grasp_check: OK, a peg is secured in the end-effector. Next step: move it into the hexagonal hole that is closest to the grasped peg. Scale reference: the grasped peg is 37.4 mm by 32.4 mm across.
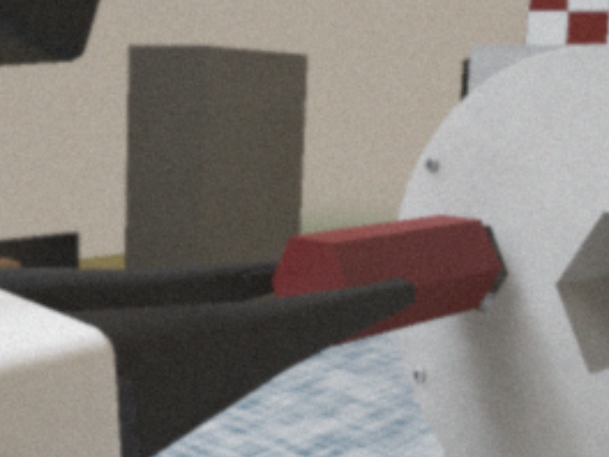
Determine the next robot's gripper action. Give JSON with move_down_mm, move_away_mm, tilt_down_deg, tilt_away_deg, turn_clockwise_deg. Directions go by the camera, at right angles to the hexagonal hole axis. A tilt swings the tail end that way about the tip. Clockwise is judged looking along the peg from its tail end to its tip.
{"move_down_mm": 2.1, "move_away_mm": 3.5, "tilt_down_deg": -2, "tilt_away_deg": 1, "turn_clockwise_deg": 2}
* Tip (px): [459, 260]
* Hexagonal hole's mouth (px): [468, 265]
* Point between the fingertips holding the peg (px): [356, 279]
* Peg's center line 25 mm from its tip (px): [414, 269]
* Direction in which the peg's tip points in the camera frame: [0.72, -0.08, 0.69]
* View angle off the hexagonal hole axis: 40°
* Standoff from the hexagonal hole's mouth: 0.86 cm
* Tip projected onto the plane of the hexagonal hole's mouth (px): [474, 258]
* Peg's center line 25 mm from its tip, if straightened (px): [413, 267]
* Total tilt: 2°
